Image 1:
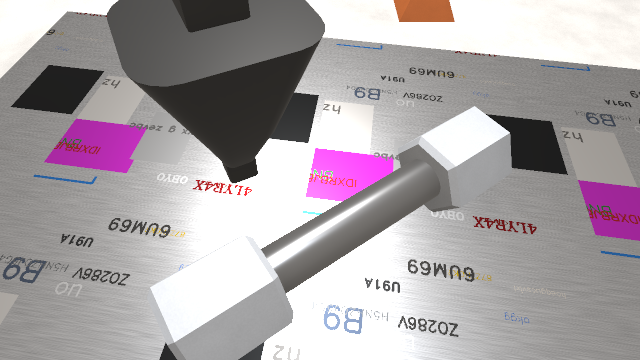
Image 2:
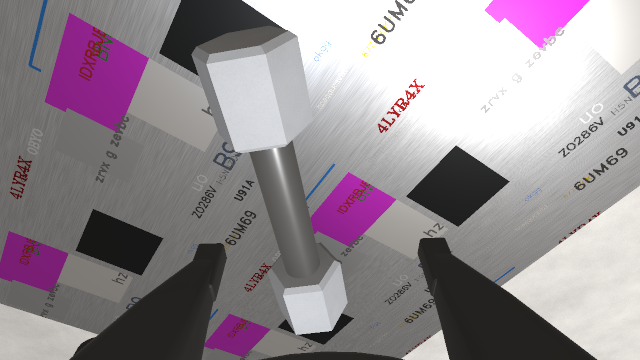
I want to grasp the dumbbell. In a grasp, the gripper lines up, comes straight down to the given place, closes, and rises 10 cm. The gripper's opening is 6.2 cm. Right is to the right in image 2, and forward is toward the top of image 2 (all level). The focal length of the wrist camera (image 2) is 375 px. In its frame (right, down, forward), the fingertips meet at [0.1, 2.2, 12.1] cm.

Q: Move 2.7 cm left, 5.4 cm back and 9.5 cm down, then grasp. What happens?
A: It's held firmly, and lifts cleanly.

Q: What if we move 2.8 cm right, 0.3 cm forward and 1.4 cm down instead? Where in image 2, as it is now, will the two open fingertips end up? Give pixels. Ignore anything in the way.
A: [313, 214] and [490, 210]

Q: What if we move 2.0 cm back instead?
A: [233, 292] and [409, 287]
